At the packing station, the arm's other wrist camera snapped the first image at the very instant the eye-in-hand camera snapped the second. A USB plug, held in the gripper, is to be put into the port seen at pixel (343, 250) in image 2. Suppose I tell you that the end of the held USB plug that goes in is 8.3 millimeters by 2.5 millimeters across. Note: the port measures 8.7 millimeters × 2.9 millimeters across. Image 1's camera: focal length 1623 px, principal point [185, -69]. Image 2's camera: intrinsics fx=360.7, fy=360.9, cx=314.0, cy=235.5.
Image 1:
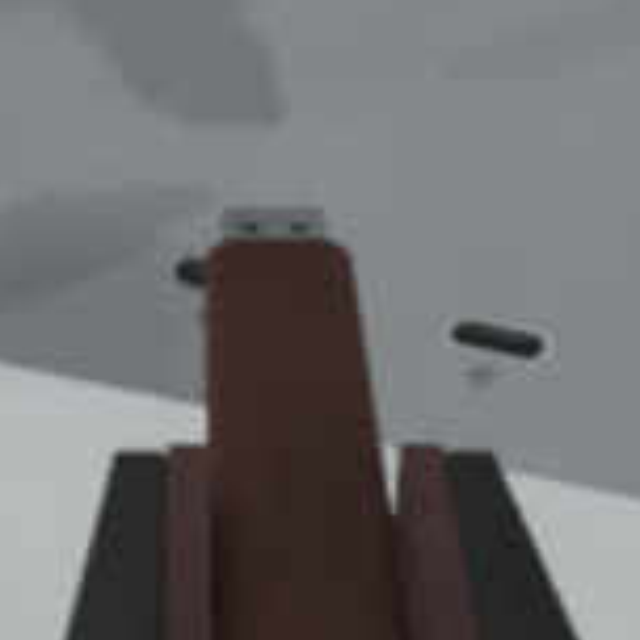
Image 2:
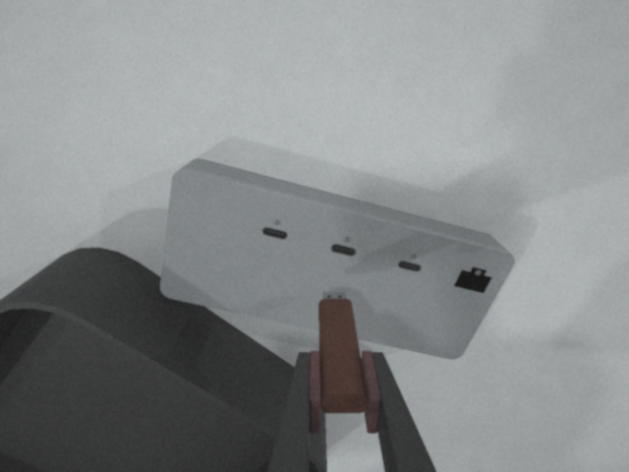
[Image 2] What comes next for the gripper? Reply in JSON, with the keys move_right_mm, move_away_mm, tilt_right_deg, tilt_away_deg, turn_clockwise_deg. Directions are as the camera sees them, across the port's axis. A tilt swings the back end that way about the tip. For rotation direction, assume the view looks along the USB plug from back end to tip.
{"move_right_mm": 5.2, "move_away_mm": -11.9, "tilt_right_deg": 0, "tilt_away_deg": 0, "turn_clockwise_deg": 15}
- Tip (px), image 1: [272, 217]
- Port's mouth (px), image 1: [223, 278]
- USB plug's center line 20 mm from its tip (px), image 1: [287, 388]
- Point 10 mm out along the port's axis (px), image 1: [225, 353]
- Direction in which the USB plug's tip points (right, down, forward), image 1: [0.00, -0.41, 0.91]
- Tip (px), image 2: [334, 294]
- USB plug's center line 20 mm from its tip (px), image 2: [337, 331]
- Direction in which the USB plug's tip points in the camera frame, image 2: [0.00, -0.41, 0.91]
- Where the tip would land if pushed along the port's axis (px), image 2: [332, 280]
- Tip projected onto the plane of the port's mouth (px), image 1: [267, 155]
